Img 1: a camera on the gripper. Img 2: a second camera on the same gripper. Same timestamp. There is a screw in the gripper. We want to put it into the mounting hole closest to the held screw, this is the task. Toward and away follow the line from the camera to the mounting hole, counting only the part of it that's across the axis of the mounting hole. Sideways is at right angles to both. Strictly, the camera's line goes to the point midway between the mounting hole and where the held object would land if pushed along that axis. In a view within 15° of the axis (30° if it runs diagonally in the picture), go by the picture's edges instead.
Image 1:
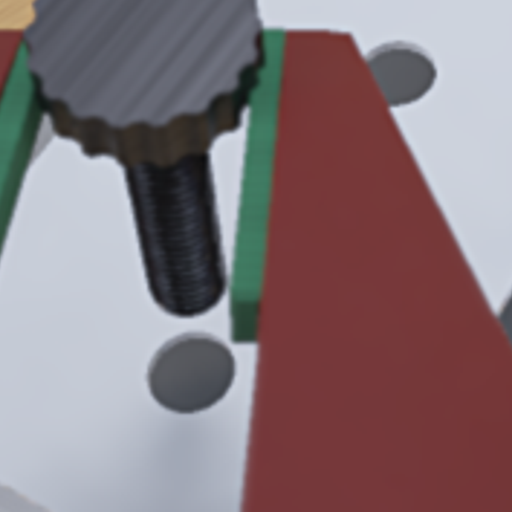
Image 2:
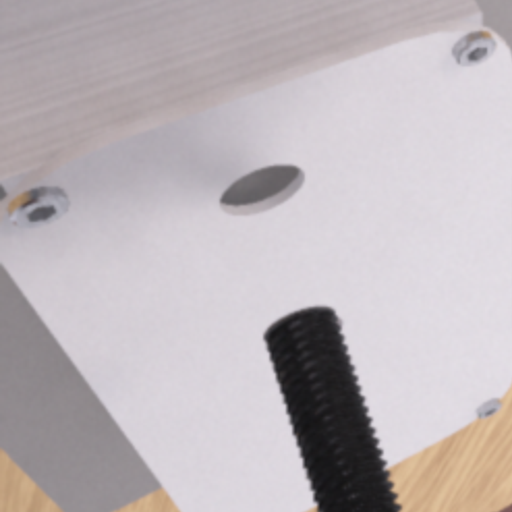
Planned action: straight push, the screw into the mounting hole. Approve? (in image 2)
No. Tilt the screw's tail end 5 degrees right and 3 degrees toward the camera, pivoting on its leading end. Shift the screw 2 mm right and 2 mm toward the camera. Then slide it straight in.
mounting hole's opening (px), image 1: [191, 371]
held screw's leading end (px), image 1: [188, 284]
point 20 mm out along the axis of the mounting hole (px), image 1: [152, 276]
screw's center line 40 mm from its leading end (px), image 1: [144, 36]
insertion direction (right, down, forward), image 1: [0.11, 0.62, 0.77]
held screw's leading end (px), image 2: [299, 322]
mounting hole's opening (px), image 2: [263, 190]
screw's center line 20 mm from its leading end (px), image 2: [352, 487]
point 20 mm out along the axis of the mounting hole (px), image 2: [327, 329]
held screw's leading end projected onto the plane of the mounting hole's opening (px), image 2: [246, 206]
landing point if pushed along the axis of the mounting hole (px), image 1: [218, 364]
